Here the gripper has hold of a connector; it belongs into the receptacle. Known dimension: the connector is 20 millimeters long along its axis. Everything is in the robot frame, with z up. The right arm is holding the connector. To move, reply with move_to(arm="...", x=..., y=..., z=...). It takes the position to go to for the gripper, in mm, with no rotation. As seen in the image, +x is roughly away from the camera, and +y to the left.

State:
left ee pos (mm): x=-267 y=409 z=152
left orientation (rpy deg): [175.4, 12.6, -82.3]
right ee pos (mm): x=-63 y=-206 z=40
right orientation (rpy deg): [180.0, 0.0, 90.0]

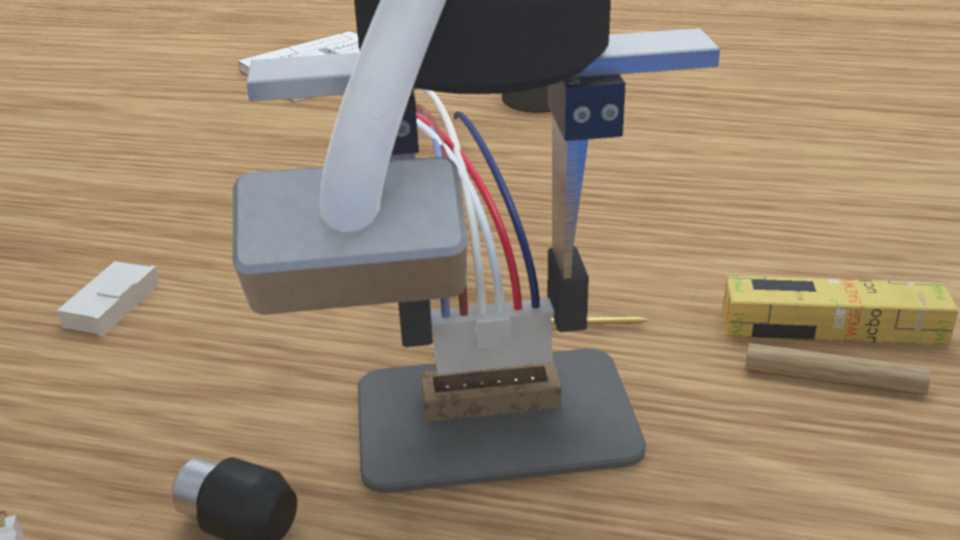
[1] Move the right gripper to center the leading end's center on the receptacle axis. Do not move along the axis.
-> move_to(arm="right", x=-60, y=-205, z=40)
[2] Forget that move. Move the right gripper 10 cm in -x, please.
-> move_to(arm="right", x=-163, y=-206, z=40)
